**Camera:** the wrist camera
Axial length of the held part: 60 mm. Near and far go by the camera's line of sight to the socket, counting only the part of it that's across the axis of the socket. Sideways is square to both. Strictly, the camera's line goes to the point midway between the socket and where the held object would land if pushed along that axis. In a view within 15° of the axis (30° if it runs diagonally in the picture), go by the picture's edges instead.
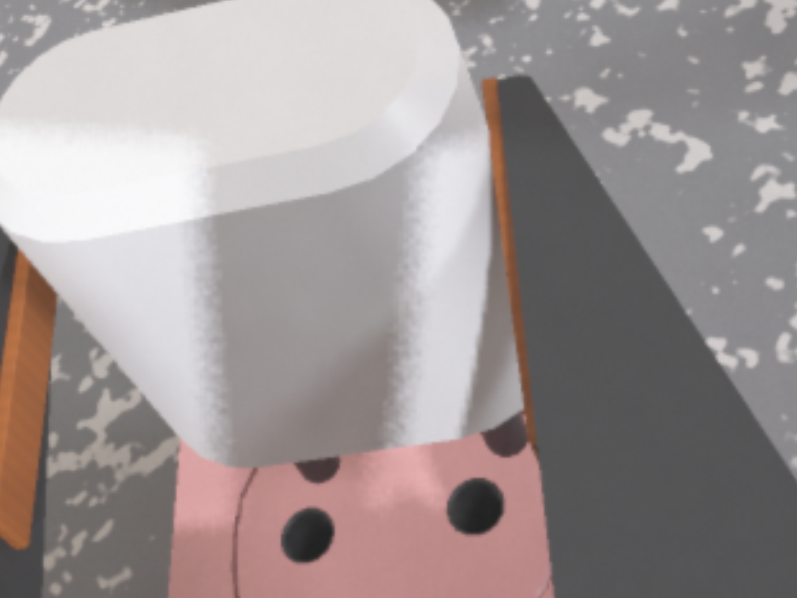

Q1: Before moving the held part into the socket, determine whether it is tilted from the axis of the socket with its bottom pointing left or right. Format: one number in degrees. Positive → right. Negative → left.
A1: -2
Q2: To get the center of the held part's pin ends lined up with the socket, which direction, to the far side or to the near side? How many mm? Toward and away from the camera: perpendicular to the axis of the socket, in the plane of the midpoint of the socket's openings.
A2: 4 mm to the far side
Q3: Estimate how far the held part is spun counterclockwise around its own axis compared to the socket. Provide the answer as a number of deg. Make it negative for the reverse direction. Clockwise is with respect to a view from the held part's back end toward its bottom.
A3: 0
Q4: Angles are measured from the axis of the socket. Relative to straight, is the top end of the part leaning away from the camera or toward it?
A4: It leans 6 degrees toward the camera.
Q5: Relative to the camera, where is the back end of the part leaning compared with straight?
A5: Toward the camera
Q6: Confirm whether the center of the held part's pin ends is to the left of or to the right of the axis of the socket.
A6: Right
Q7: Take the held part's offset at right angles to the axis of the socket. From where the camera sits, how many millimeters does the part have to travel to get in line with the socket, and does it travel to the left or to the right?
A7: 6 mm, to the left
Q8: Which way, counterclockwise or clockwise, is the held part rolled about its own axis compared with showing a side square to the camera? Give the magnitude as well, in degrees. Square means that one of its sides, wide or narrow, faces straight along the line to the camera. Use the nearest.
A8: 25 degrees clockwise
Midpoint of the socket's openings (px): (389, 521)
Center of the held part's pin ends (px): (412, 451)
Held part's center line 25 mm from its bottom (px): (341, 329)
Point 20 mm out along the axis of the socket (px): (320, 430)
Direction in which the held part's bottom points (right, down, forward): [0.32, 0.64, 0.69]
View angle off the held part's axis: 28 degrees
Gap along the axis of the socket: 14 mm
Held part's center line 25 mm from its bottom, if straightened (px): (318, 316)
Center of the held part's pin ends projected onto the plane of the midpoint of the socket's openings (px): (456, 513)
